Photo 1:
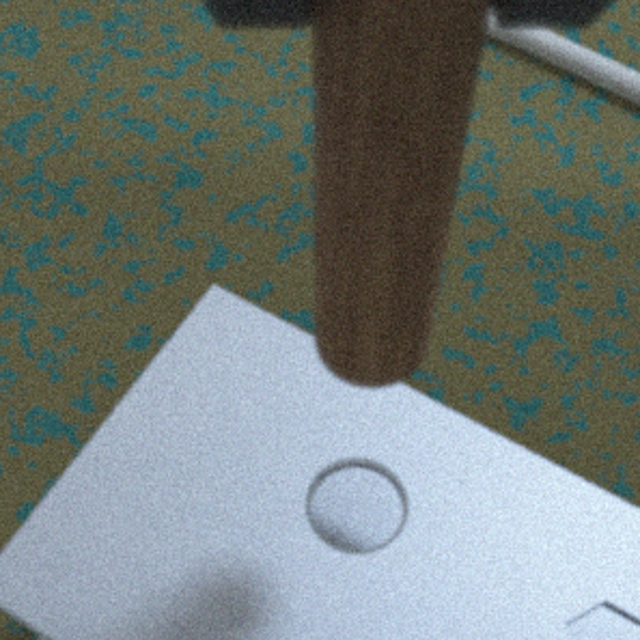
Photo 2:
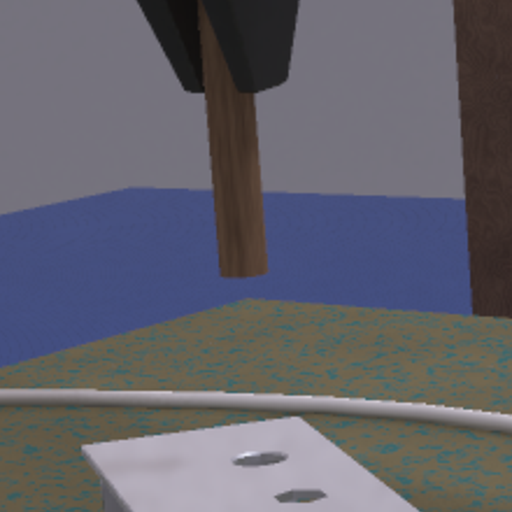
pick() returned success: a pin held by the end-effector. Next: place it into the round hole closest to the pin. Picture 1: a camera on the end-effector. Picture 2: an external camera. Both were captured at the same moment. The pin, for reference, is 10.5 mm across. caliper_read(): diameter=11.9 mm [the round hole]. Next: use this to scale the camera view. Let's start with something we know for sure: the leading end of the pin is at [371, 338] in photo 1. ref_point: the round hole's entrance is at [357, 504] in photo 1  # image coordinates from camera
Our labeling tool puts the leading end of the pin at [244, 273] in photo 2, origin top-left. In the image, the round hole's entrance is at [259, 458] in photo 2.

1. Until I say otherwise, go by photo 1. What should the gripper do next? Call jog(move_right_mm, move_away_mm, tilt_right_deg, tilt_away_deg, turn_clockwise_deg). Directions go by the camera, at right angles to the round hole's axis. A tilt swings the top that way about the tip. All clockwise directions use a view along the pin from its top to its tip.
jog(0.0, 0.0, 0, 0, 0)
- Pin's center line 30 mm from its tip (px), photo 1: [391, 108]
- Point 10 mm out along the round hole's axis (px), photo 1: [359, 473]
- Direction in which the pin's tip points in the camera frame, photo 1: [0.00, 0.48, 0.88]
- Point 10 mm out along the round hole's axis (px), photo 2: [255, 414]
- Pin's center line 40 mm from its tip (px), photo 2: [229, 88]
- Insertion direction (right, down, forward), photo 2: [0.08, 0.98, 0.19]
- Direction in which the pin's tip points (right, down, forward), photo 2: [0.08, 0.98, 0.19]
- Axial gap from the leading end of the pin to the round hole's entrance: 41.3 mm
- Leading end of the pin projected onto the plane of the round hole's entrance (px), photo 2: [259, 458]
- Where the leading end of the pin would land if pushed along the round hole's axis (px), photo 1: [357, 504]
